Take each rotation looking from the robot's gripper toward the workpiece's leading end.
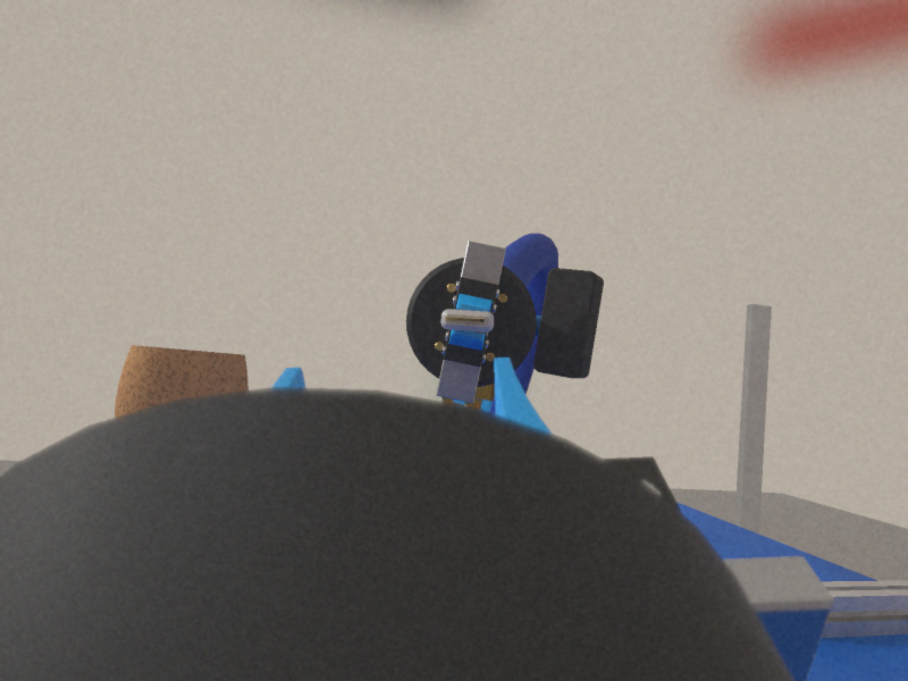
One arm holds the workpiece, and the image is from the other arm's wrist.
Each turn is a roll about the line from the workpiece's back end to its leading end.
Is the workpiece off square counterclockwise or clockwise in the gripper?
clockwise
